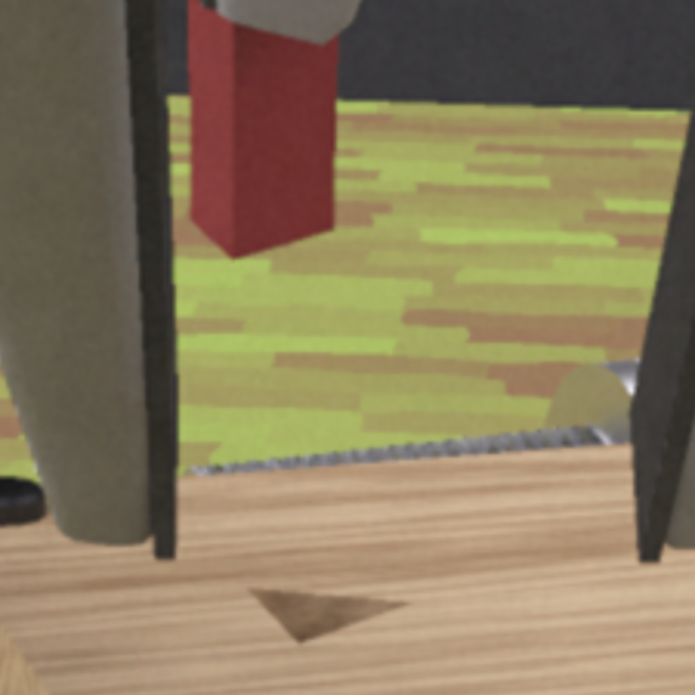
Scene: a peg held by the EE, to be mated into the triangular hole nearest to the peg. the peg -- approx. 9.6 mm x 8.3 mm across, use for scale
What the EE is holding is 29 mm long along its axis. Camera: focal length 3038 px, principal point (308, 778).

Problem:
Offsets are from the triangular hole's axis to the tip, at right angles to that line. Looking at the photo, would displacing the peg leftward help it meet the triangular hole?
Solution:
No
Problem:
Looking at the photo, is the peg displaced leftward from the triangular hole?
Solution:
Yes
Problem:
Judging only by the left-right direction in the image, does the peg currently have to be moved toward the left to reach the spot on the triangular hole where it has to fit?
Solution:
No
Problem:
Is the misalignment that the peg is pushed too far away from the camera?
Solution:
No
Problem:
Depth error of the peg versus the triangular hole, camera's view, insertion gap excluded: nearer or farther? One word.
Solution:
nearer
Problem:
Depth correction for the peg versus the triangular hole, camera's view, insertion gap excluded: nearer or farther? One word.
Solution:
farther
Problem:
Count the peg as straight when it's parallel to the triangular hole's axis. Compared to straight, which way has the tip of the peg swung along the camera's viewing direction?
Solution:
Away from the camera
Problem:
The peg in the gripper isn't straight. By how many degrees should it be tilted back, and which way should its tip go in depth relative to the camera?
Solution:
4°, tip toward the camera
